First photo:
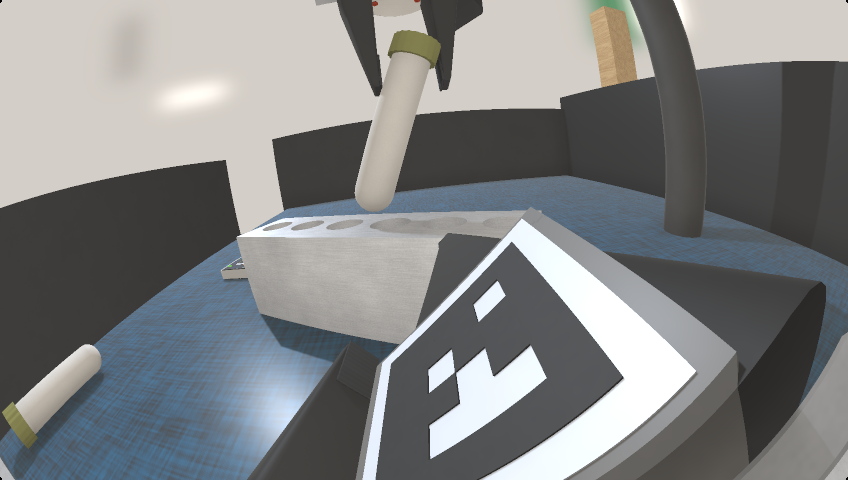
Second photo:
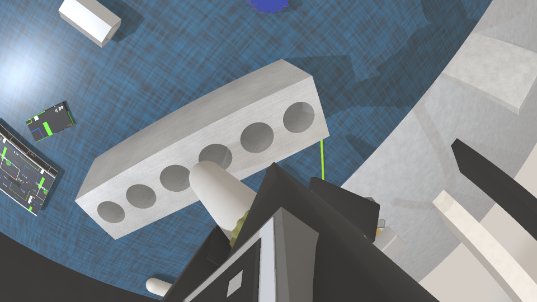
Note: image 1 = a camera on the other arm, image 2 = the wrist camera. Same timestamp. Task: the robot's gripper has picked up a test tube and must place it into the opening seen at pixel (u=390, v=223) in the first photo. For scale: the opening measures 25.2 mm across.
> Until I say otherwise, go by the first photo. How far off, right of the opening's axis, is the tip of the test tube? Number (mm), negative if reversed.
-11.2
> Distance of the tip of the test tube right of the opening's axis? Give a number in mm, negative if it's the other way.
-11.2
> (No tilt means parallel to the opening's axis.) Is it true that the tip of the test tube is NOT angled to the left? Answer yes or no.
no
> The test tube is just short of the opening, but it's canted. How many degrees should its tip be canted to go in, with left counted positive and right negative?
-22°
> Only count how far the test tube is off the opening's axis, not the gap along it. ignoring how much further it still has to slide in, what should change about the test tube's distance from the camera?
make it closer
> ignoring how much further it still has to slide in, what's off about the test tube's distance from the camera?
it's too far
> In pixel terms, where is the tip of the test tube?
[369, 210]
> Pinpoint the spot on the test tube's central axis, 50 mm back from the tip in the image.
[390, 130]
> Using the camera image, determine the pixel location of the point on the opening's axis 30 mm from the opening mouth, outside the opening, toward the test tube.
[383, 173]
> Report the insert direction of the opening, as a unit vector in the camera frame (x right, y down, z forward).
[0.11, 0.95, 0.30]
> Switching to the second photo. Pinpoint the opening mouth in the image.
[215, 158]
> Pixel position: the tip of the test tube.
[202, 173]
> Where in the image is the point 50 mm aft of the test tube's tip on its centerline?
[225, 197]
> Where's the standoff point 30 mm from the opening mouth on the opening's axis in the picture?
[220, 183]
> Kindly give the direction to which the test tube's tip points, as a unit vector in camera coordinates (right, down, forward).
[-0.48, -0.18, 0.86]
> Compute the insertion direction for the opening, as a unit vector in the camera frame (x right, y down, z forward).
[-0.27, -0.49, 0.83]
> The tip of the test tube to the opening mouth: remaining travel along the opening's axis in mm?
8.6 mm
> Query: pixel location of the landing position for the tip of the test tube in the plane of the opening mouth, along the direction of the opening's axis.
[201, 167]
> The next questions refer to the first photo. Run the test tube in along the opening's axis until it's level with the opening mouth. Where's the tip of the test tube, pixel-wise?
[371, 224]
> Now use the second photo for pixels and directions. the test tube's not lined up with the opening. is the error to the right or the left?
to the left
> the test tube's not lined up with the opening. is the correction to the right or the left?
to the right
